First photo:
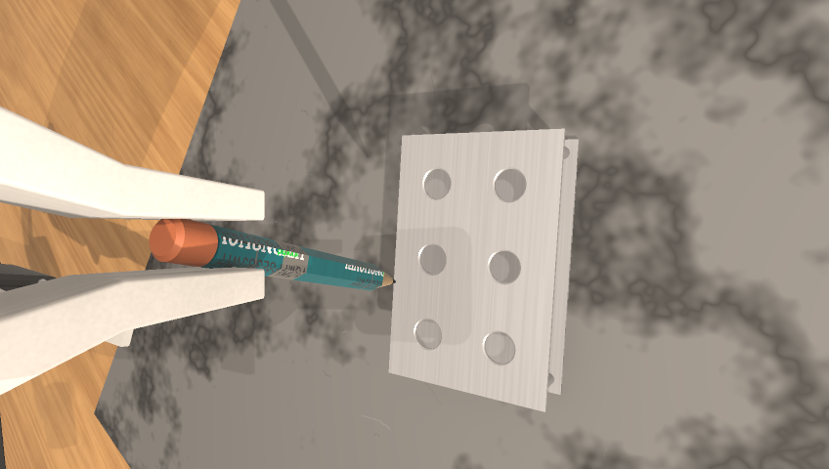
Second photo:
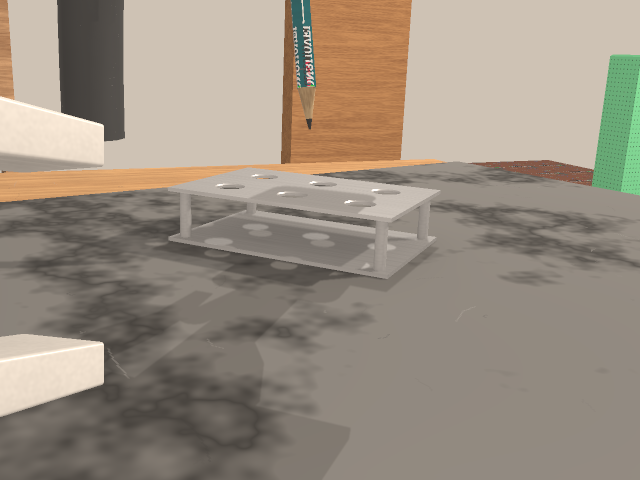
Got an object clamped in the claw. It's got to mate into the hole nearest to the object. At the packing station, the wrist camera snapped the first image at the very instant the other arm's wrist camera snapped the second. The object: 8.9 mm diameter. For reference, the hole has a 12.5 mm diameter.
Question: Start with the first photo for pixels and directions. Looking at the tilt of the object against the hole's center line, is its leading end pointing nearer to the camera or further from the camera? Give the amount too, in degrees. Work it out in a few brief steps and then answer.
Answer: Leading end at (394, 281)
50 mm back along its center line: (317, 267)
If it were straight, that would be at (298, 296)
The difference has a component of 19.3 px nearer to the camera
At about 2.68 px/mm, that's 19.3 / 2.68 = 7.2 mm
Its back end leans asin(7.2 / 50) = 8° that way, so its leading end points further from the camera
Answer: Further, 8°
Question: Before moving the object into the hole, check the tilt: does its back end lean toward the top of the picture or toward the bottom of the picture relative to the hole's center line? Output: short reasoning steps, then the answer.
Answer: Leading end at (394, 281)
50 mm back along its center line: (317, 267)
If it were straight, that would be at (298, 296)
The difference has a component of 27.1 px toward the top of the picture
At about 3.59 px/mm, that's 27.1 / 3.59 = 7.5 mm
Its back end leans asin(7.5 / 50) = 9° that way, so its leading end points toward the bottom of the picture
Answer: Up
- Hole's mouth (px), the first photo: (431, 259)
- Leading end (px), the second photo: (309, 129)
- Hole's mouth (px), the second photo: (292, 194)
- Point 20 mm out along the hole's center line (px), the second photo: (293, 148)
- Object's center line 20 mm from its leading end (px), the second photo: (306, 81)
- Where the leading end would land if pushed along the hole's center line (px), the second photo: (307, 196)
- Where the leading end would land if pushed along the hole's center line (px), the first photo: (432, 276)
